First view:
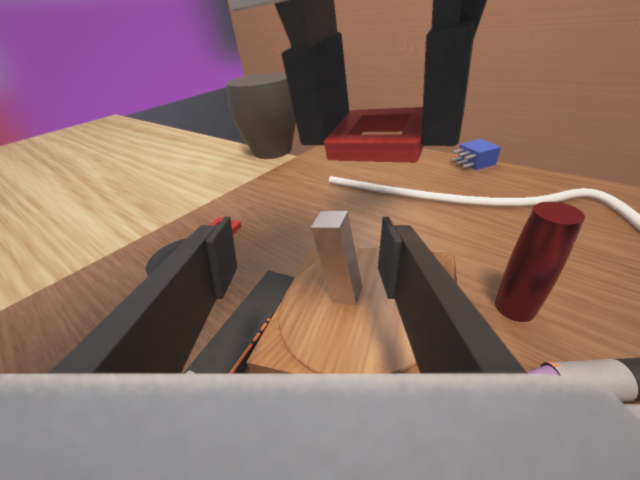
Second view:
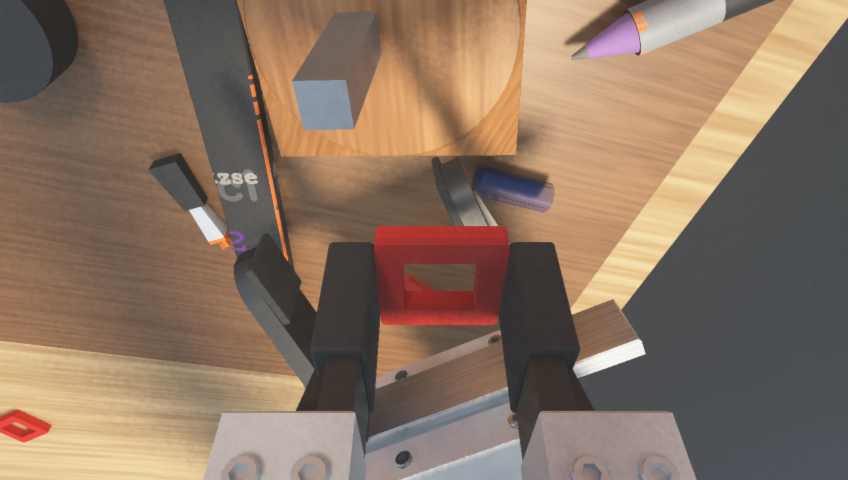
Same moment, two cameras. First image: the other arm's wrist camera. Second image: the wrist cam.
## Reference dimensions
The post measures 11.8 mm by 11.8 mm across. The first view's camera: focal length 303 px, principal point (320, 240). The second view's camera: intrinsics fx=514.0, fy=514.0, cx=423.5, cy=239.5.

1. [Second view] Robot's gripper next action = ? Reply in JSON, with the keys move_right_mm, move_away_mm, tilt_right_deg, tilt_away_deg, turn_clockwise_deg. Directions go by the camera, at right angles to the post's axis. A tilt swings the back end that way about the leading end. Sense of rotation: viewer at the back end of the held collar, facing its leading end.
{"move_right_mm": -30.7, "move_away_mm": -6.2, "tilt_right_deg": -5, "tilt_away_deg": -2, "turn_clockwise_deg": -4}
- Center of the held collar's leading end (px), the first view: (380, 142)
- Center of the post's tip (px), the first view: (329, 219)
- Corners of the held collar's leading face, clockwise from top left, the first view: (352, 126), (431, 124), (418, 163), (325, 160)
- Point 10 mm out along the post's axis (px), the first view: (324, 196)
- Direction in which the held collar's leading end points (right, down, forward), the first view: [0.17, 0.76, 0.63]
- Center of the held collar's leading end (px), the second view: (440, 268)
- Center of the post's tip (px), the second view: (323, 106)
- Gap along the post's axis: 34.3 mm
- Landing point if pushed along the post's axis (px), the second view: (448, 165)
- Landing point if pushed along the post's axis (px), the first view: (391, 245)
